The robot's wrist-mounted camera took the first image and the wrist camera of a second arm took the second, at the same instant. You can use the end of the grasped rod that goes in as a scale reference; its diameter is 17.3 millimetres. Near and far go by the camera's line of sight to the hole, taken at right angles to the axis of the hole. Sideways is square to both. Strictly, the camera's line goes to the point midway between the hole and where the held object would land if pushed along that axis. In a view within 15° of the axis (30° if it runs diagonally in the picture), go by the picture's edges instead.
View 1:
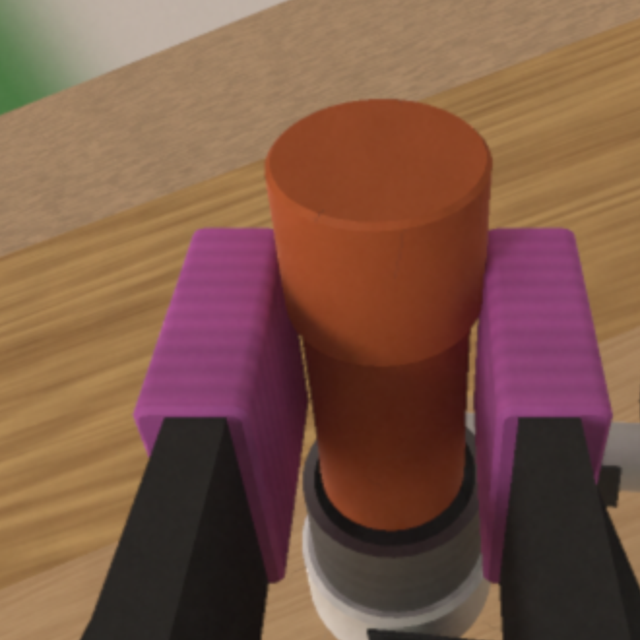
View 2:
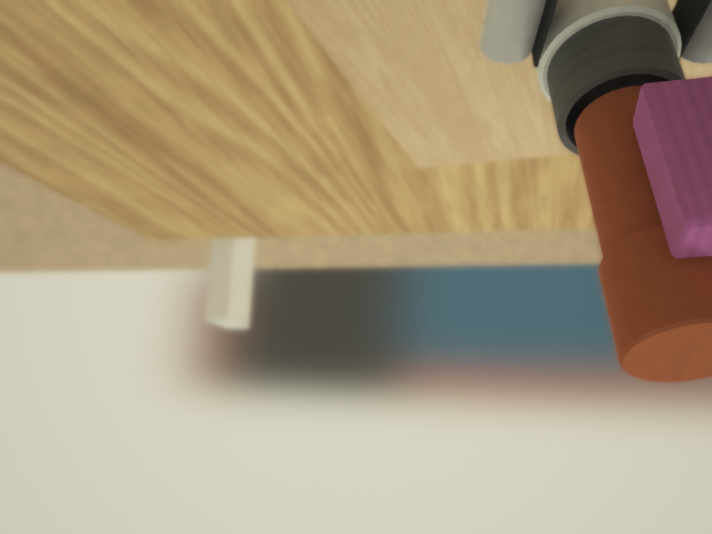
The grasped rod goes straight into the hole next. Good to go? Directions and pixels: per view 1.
Yes. It's lined up and straight, so slide it straight in.
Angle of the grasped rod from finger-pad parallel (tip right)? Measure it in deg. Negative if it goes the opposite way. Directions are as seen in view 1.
0.0
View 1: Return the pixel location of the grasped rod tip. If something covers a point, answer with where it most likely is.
(393, 465)
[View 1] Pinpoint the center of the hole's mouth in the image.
(394, 471)
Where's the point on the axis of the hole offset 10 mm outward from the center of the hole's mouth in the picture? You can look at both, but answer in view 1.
(391, 421)
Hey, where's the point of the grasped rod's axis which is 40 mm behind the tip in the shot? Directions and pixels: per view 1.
(381, 206)
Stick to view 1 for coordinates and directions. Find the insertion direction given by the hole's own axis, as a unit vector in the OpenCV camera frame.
[0.01, 0.76, 0.65]
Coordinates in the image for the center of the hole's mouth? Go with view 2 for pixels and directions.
(623, 117)
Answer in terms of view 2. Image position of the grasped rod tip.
(624, 123)
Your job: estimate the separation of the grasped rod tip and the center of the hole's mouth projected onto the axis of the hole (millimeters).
1.3 mm
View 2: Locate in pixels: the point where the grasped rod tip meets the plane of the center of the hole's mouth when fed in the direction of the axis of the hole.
(623, 117)
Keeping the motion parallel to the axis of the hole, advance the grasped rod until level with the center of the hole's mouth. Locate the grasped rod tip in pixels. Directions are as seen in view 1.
(393, 471)
